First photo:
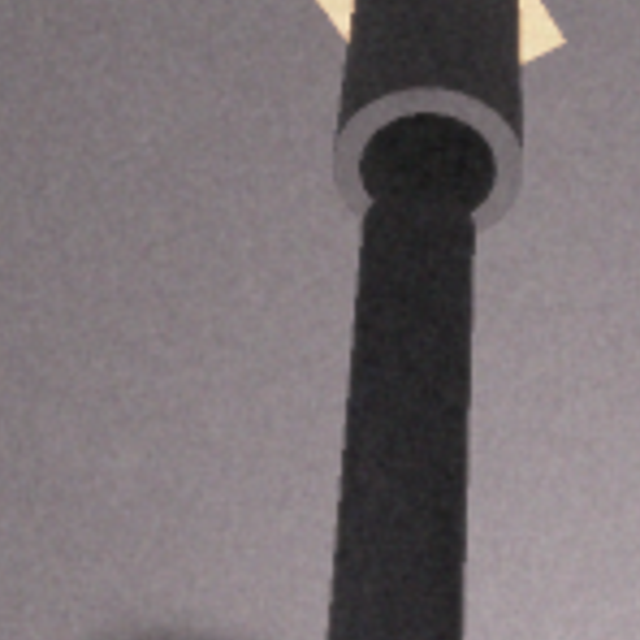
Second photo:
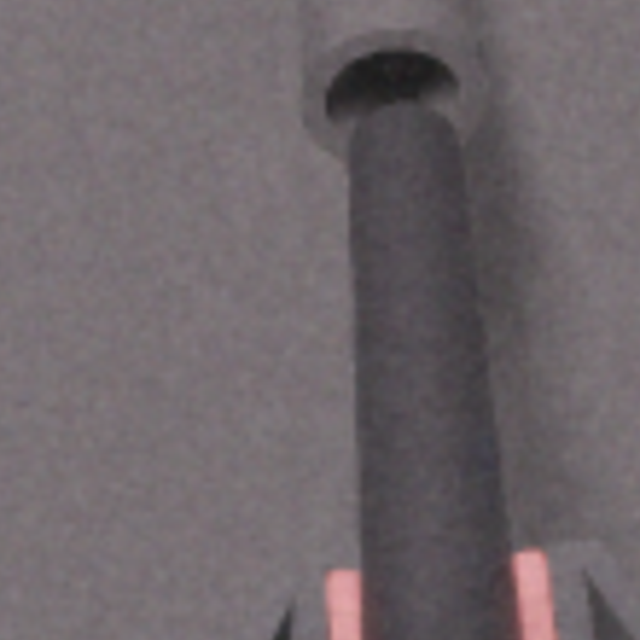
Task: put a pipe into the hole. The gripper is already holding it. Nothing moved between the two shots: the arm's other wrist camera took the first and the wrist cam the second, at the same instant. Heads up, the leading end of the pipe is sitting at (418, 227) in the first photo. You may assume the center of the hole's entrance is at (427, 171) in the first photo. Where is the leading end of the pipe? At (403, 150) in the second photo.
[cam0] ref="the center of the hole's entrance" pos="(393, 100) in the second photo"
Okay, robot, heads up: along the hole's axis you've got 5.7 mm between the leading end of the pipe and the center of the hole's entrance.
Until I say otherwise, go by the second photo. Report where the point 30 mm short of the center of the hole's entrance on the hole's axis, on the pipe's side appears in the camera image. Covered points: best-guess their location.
(421, 464)
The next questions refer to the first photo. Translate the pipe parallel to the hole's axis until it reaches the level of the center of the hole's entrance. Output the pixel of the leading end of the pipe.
(421, 178)
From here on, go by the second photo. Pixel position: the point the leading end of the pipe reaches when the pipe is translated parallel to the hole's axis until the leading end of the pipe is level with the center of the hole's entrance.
(398, 93)
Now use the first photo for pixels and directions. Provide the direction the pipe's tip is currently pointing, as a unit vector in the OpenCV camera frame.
[0.05, -0.85, 0.53]
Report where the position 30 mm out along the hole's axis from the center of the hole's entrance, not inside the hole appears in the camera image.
(411, 482)
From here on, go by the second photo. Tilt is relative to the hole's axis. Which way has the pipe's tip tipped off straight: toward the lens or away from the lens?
Away from the lens, by 10.5°.
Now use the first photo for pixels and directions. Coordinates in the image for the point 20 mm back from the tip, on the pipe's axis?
(404, 470)
